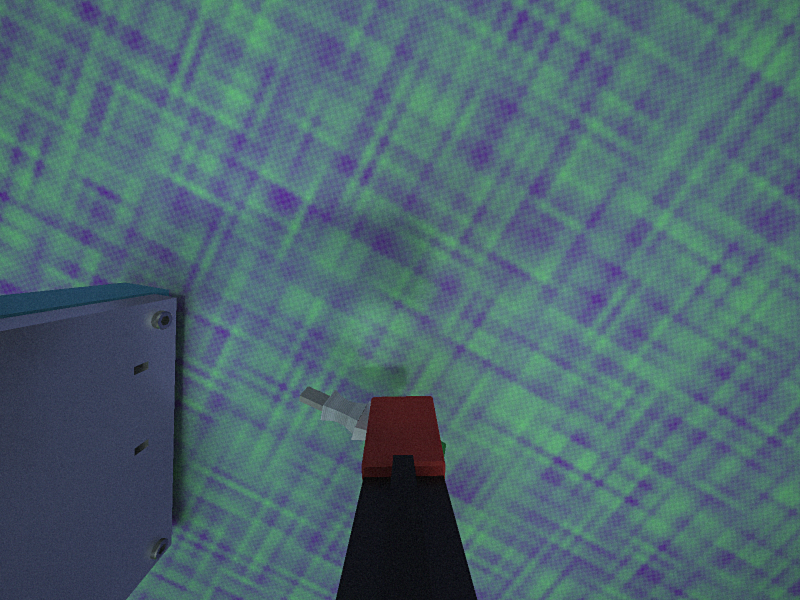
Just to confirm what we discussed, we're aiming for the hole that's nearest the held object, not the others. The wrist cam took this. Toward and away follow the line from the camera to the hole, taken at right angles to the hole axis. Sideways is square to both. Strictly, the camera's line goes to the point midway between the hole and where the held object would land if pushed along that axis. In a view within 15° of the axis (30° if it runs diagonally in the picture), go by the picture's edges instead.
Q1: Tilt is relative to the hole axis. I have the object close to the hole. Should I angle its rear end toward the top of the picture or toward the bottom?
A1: Top
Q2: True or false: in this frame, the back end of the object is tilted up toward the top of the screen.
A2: False
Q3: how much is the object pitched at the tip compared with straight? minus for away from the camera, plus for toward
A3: -4°
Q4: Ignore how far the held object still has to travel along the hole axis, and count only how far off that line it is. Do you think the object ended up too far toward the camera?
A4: Yes
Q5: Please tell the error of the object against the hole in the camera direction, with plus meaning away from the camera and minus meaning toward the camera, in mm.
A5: -1.1 mm
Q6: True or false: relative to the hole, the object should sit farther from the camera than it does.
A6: True
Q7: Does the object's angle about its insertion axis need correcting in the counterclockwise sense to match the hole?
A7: No.
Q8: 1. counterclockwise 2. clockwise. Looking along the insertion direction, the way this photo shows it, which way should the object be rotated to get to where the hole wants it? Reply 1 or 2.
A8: 2
